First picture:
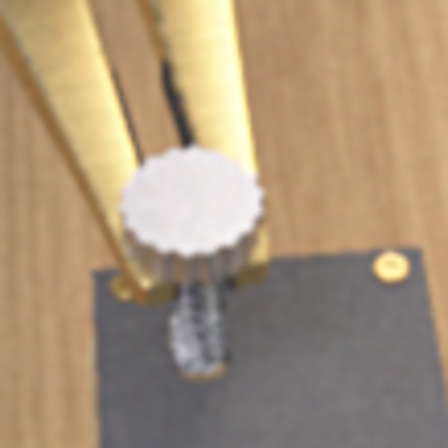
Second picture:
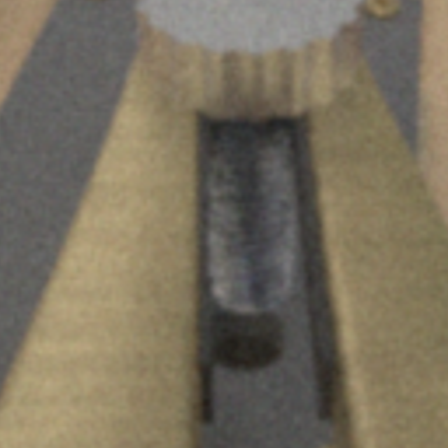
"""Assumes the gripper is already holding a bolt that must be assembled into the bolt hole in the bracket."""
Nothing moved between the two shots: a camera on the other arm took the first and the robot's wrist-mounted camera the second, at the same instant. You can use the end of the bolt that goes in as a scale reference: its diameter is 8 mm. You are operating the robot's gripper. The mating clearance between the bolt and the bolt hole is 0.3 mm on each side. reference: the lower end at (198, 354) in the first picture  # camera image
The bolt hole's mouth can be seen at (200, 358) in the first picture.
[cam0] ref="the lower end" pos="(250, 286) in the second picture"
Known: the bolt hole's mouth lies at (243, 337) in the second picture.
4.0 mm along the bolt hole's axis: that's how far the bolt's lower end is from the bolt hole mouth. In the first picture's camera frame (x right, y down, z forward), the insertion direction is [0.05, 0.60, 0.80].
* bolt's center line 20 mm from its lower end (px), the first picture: (193, 263)
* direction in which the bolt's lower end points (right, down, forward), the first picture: [0.05, 0.57, 0.82]
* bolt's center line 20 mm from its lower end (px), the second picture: (249, 115)
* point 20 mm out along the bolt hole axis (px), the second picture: (239, 174)
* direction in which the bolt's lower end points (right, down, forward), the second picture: [0.03, 0.89, 0.45]
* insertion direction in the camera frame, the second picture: [0.04, 0.88, 0.48]
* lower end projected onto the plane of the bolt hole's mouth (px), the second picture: (250, 316)
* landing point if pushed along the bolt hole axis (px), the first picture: (199, 372)

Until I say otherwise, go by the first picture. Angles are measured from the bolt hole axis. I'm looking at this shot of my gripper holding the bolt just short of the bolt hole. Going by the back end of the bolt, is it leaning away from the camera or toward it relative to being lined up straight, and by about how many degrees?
Toward the camera, 2°

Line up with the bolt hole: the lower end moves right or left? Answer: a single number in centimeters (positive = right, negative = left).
0.0

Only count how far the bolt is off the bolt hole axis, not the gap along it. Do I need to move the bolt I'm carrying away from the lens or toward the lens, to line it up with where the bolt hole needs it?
I need to move it away from the lens.

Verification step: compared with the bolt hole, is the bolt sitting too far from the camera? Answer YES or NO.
NO

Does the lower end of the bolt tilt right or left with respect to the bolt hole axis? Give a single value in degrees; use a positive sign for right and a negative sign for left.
0

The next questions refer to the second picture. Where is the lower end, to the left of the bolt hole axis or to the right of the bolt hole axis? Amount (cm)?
0.1 cm right

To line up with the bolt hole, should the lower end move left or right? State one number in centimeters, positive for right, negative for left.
-0.1

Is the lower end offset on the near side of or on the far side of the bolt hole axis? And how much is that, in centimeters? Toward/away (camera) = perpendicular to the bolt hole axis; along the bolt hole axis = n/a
0.3 cm to the far side

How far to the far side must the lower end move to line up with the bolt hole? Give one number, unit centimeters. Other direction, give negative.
-0.3
